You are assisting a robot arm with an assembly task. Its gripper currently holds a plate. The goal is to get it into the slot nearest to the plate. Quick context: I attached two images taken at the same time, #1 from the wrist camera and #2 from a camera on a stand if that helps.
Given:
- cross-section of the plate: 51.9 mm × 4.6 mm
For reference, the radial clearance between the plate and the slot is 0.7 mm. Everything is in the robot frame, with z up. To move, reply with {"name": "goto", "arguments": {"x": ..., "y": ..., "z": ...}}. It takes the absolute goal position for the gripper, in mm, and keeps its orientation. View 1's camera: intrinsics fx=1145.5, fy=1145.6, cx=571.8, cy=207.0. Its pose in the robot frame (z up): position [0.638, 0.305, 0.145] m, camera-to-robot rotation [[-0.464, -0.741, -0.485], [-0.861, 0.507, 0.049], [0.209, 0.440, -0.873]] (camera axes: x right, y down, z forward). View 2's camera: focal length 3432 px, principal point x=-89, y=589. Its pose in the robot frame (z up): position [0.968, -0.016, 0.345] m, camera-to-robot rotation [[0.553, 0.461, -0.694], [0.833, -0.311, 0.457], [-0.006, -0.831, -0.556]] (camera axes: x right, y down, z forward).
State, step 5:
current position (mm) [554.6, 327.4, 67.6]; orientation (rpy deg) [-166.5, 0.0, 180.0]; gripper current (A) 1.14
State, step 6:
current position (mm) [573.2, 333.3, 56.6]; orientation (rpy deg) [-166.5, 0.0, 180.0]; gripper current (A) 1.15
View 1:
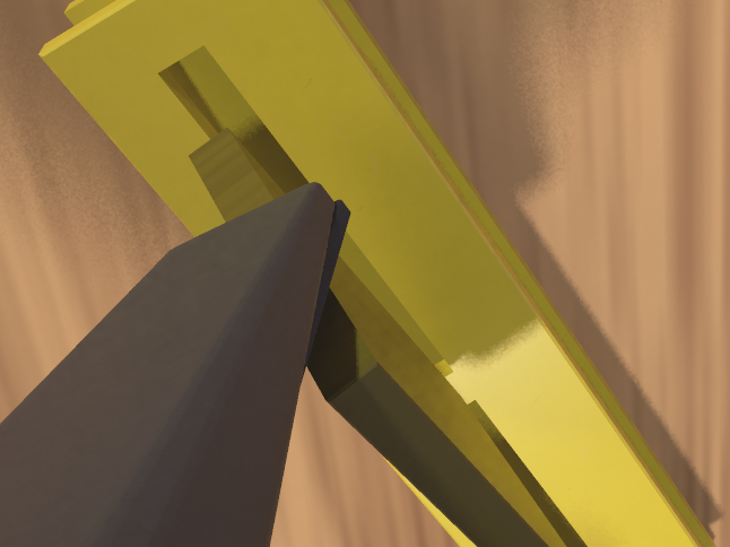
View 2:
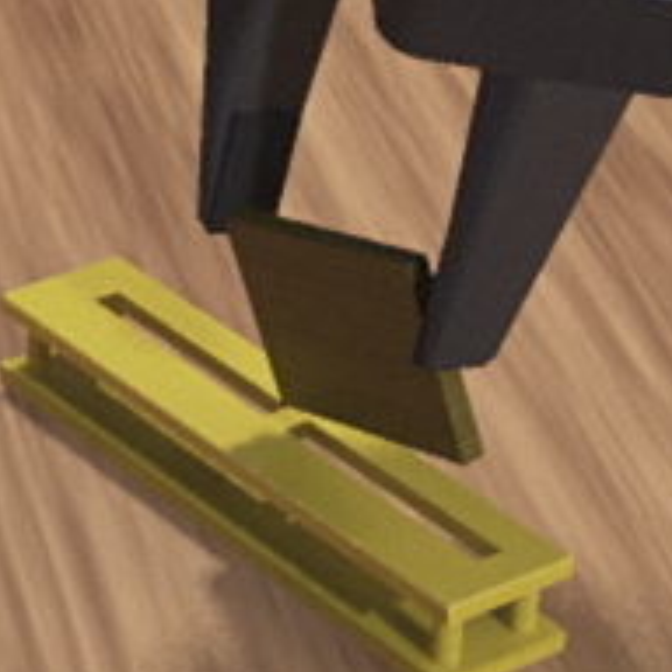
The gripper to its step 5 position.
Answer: {"name": "goto", "arguments": {"x": 554.6, "y": 327.4, "z": 67.6}}
